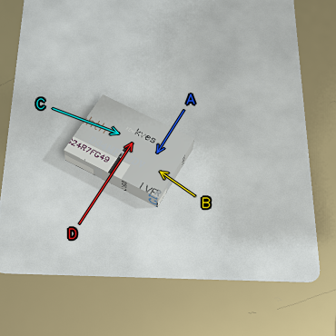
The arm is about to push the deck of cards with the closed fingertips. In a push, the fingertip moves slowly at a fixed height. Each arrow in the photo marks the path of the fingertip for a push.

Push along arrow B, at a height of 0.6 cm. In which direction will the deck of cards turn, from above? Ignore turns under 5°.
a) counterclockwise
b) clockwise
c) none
c
